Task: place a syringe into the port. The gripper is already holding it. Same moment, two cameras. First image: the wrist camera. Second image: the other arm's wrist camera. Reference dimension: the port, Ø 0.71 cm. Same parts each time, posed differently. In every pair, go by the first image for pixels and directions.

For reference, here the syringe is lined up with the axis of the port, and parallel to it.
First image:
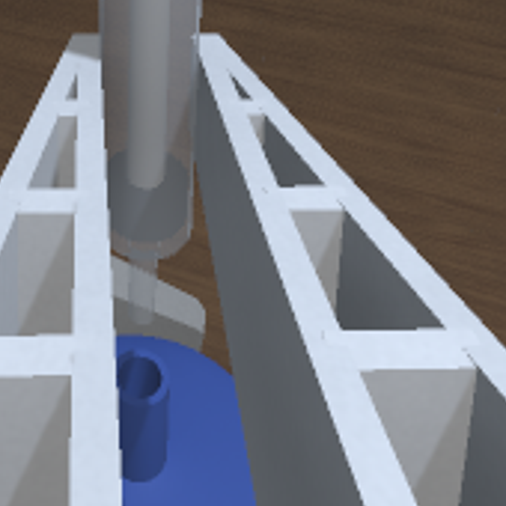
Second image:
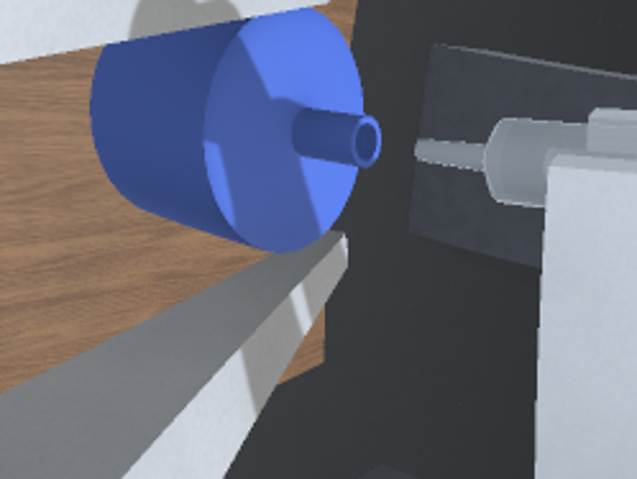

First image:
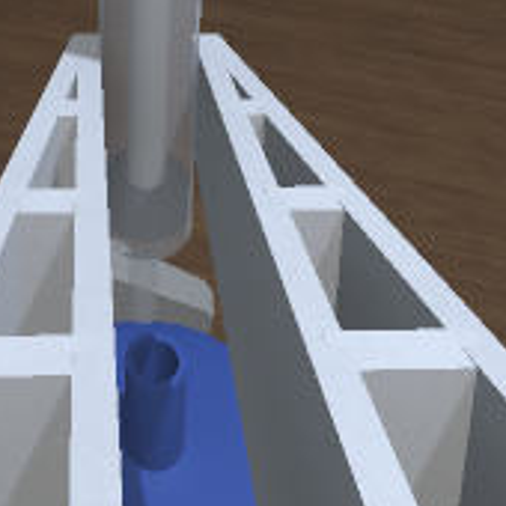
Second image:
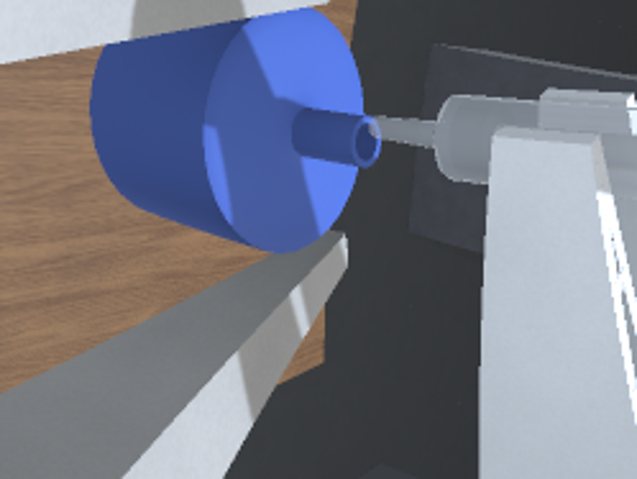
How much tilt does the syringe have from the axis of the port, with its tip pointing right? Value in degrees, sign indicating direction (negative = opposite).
0
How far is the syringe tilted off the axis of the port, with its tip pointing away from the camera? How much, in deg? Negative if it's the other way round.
0
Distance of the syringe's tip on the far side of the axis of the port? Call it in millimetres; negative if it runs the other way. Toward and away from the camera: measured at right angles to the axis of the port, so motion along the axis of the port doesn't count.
3.9
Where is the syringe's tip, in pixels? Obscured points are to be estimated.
(141, 314)

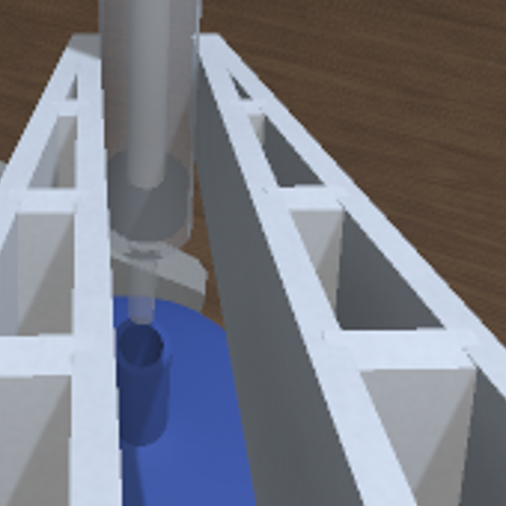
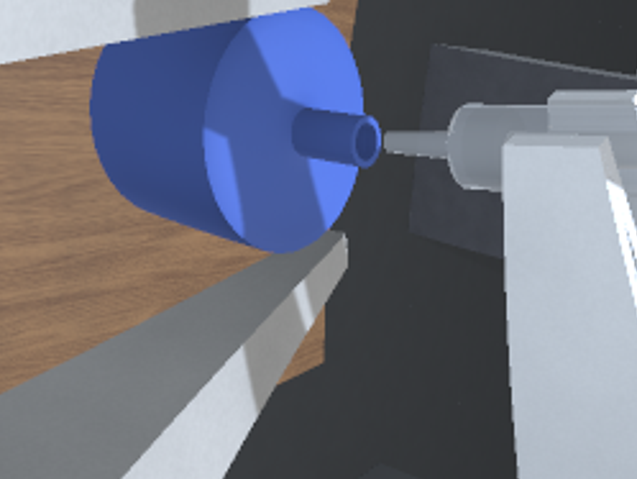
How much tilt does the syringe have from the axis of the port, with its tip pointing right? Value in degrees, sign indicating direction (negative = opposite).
0
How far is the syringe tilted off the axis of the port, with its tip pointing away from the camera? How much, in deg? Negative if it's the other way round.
-4
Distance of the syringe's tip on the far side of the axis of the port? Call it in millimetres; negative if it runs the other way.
0.7
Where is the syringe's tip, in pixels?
(141, 314)

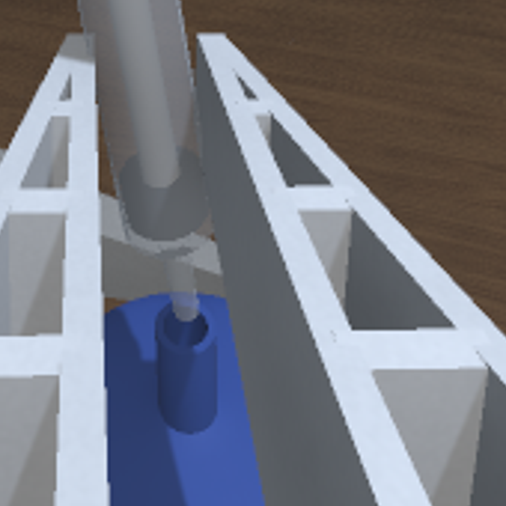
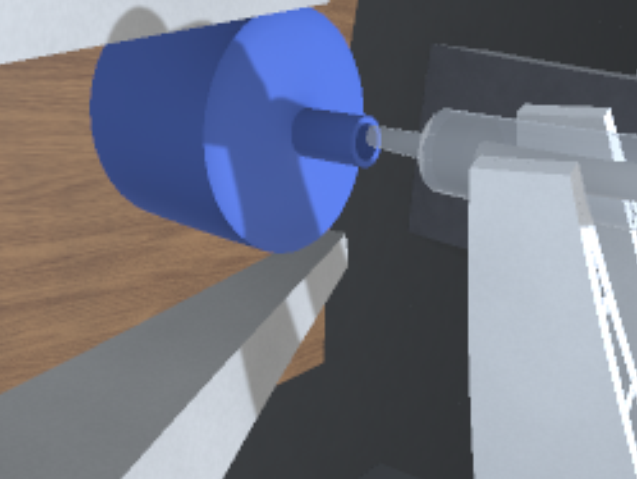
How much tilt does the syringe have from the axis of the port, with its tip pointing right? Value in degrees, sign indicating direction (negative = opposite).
7
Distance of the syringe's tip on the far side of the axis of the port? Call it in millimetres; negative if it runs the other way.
1.3
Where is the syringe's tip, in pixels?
(186, 311)

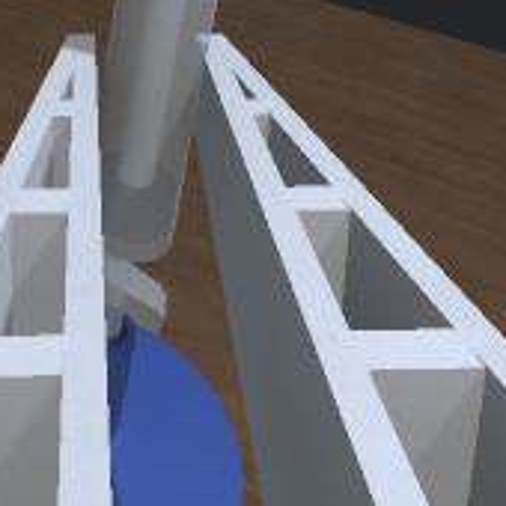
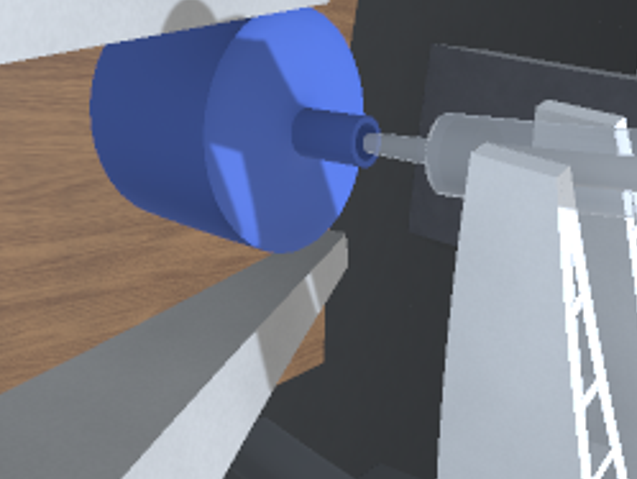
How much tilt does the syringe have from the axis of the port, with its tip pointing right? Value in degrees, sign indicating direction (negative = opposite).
0
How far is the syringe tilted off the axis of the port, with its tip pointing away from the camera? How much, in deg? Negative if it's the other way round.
0
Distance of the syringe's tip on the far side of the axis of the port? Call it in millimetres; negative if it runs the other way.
-0.2
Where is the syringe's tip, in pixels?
(107, 327)

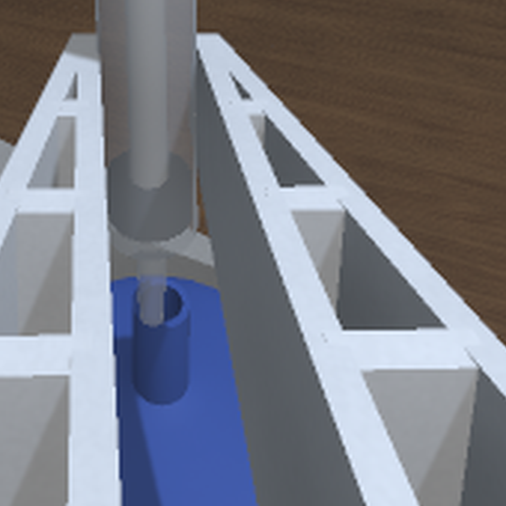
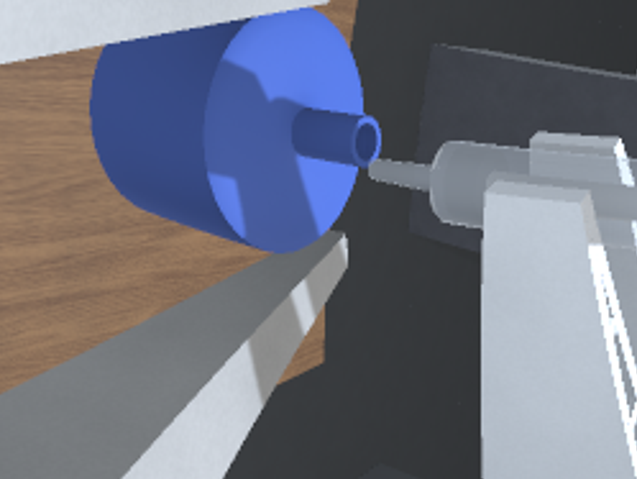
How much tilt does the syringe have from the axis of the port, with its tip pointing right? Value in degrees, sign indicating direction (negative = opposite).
1
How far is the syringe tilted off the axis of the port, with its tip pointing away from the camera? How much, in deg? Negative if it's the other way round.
0
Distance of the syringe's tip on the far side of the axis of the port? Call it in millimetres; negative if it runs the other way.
-4.5
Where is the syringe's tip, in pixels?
(151, 315)
